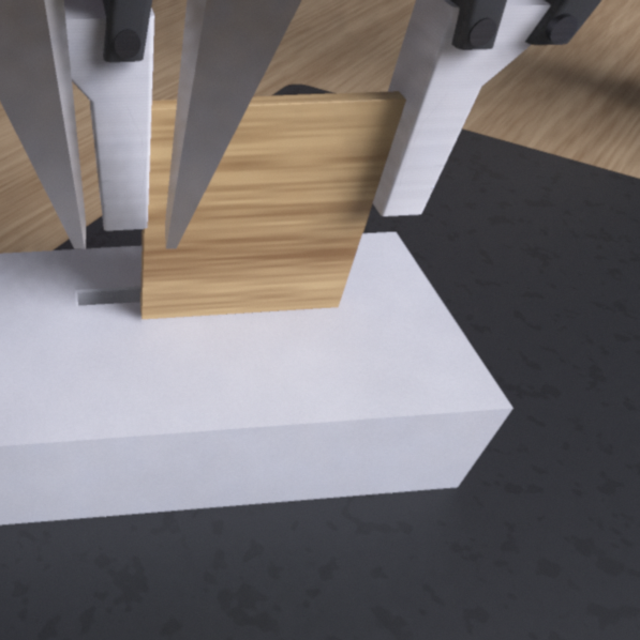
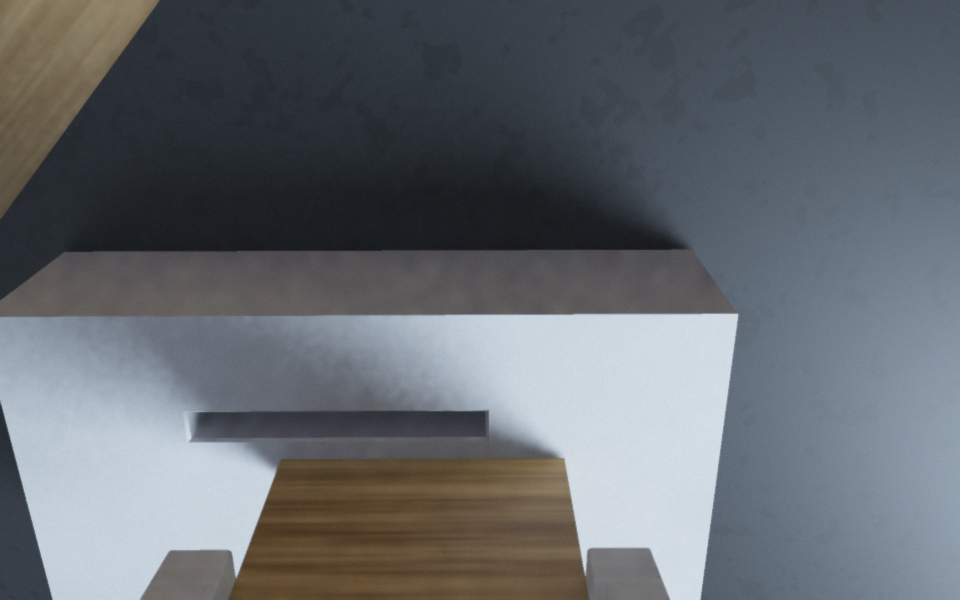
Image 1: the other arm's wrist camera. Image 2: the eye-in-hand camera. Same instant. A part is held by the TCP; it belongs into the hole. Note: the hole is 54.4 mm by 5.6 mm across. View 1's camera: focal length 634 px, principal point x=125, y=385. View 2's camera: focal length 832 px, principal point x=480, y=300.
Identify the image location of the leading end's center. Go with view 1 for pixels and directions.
x=239, y=309
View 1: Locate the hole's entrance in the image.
x=176, y=291
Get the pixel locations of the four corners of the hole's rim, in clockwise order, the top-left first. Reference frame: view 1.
x=77, y=291, x=271, y=279, x=276, y=292, x=78, y=304
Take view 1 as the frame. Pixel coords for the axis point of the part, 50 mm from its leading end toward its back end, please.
x=272, y=125
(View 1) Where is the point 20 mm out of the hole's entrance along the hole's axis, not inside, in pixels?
x=181, y=229
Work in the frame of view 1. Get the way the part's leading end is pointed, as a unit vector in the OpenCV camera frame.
[0.00, 0.67, 0.74]
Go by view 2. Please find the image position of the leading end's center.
x=423, y=466
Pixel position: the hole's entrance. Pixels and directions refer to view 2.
x=337, y=426
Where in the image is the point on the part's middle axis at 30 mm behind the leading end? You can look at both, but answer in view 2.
x=412, y=579
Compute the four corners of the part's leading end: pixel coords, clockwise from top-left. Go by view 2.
x=280, y=458, x=564, y=457, x=563, y=474, x=282, y=476
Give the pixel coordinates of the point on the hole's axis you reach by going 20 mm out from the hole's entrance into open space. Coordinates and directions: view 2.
x=318, y=492
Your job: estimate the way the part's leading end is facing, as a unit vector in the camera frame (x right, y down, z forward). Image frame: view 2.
[-0.01, -0.39, 0.92]
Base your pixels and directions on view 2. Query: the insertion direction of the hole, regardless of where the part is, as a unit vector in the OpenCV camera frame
[-0.01, -0.39, 0.92]
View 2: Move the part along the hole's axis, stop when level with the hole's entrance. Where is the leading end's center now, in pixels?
x=423, y=466
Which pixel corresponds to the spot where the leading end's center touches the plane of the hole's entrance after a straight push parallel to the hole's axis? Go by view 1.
x=239, y=309
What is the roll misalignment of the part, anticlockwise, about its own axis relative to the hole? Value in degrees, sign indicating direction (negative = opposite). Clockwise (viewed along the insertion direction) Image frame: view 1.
0
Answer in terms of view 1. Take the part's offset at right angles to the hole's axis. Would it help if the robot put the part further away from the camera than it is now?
Yes
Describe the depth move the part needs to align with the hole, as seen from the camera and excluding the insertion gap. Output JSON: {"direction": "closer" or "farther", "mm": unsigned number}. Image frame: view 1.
{"direction": "farther", "mm": 4}
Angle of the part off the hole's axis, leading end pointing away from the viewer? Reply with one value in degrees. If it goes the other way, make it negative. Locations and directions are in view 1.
0
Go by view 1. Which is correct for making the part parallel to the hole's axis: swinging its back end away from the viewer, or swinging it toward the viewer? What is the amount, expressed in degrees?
0°
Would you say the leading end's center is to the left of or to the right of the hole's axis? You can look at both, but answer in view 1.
Right
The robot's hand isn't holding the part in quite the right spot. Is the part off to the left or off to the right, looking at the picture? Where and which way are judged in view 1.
It's off to the right.
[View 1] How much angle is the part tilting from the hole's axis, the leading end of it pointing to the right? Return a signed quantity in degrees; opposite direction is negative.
0
